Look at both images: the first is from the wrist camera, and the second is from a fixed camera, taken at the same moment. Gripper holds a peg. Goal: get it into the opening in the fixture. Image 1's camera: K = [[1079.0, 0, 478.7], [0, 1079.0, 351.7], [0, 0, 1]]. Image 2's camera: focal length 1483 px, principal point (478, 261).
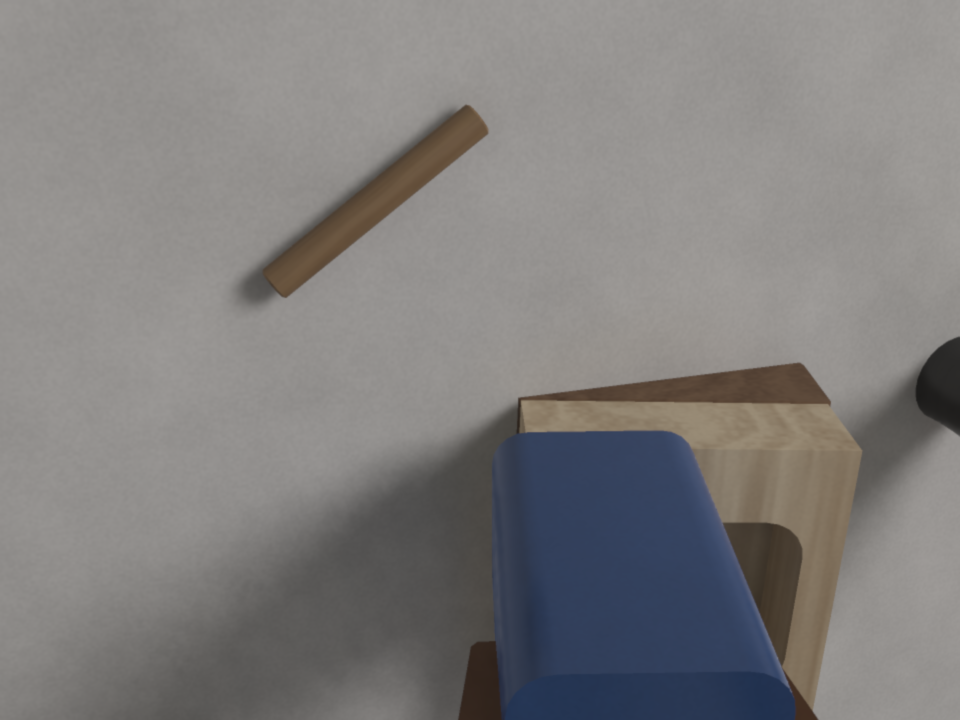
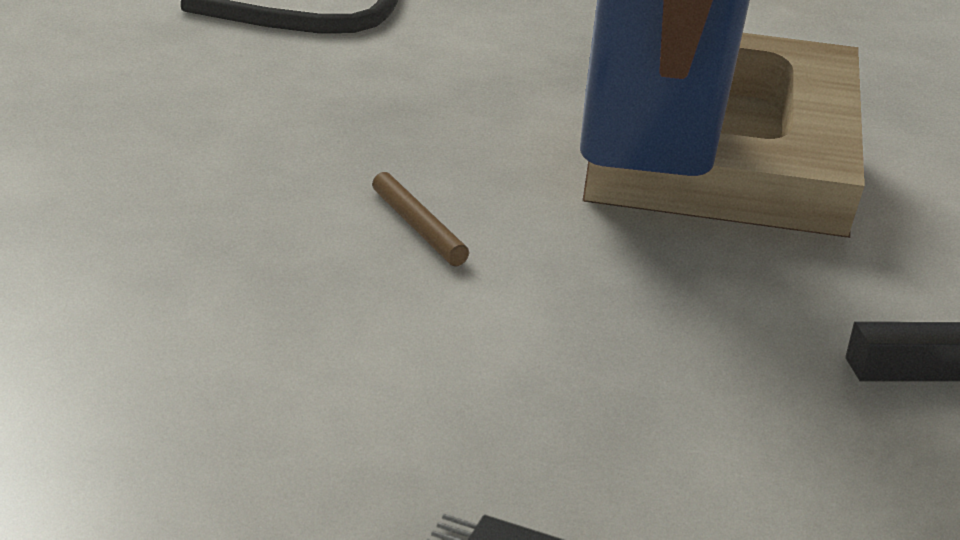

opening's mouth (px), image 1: (692, 609)
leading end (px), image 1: (590, 519)
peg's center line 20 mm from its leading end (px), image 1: (605, 590)
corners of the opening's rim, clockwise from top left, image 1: (598, 521), (808, 523), (779, 690), (584, 689)
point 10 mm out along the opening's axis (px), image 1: (705, 646)
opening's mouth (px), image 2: (724, 88)
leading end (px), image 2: (648, 126)
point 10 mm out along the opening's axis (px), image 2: (731, 57)
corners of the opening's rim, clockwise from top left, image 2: (660, 37), (793, 54), (793, 142), (651, 123)
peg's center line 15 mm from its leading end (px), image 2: (656, 79)
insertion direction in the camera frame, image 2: [-0.05, 0.69, 0.72]
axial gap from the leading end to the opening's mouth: 0.4 mm
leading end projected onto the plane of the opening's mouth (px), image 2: (648, 127)
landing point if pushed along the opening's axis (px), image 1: (590, 518)
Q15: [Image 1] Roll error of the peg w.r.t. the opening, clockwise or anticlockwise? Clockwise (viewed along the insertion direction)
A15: anticlockwise
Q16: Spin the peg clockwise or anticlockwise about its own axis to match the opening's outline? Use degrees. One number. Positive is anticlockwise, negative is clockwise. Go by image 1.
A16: -2
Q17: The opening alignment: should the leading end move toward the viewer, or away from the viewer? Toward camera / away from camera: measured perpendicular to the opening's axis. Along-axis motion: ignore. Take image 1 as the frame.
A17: away
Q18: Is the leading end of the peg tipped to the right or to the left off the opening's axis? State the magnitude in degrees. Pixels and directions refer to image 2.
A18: 0°
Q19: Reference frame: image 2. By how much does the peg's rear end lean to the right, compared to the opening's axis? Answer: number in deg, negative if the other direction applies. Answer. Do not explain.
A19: 0
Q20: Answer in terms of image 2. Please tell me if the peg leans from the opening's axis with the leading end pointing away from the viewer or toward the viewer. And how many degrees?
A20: away, 1°
